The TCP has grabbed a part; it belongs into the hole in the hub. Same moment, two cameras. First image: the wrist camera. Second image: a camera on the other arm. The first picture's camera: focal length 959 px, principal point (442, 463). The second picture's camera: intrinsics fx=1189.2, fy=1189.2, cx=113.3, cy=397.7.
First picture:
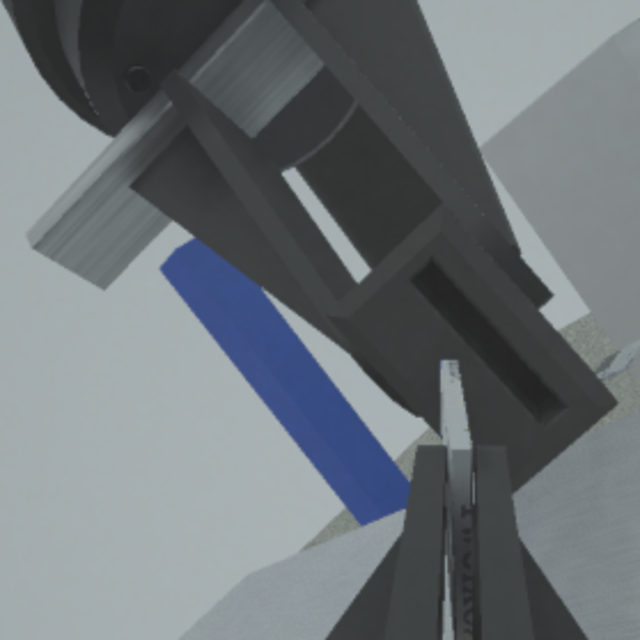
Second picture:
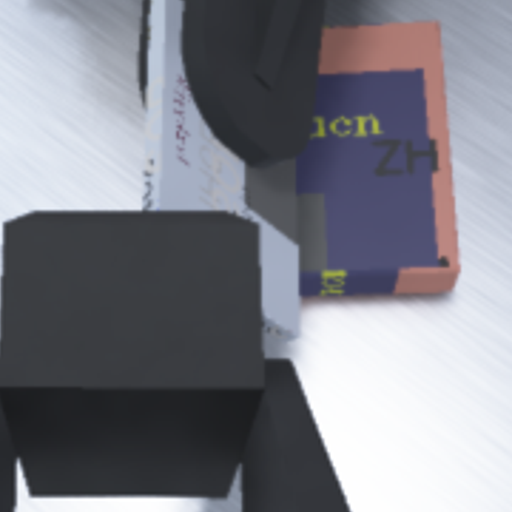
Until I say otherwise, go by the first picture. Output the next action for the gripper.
Tilt the part's rear end 3° to the left and 6° toward the top of the picture, pivoting on its leading end. Twist it 41° anticlockwise, as seen from its rear end. Move the part 4.9 mm to the right and 13.2 mm toward the top of the picture. Then push it straight in.
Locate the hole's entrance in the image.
(489, 345)
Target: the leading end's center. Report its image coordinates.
(450, 448)
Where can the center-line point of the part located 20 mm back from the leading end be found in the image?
(457, 511)
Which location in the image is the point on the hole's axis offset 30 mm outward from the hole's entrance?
(496, 389)
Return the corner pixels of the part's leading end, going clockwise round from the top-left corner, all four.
(440, 359), (456, 359), (460, 531), (444, 531)
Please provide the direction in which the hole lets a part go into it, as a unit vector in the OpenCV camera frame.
[0.02, -0.26, 0.96]
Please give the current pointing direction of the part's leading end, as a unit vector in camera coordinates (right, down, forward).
[-0.03, -0.36, 0.93]
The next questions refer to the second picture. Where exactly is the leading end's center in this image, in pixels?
(225, 296)
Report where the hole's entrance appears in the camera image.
(99, 283)
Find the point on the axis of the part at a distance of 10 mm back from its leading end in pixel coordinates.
(225, 213)
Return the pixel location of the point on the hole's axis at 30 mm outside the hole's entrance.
(103, 18)
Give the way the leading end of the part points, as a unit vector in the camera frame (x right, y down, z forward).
[-0.04, 0.90, -0.43]
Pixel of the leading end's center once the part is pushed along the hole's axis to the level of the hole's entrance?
(225, 310)
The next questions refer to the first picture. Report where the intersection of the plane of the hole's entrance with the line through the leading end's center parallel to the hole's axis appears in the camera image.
(450, 445)
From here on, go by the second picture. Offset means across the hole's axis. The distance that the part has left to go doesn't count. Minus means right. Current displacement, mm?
-12.4 mm
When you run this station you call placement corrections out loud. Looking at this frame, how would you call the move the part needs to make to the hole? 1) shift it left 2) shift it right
1
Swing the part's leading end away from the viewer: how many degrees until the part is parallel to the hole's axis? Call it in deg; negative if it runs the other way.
7
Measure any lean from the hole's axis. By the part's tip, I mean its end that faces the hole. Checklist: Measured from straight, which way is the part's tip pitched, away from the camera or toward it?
The tip is pitched 7° toward the camera.
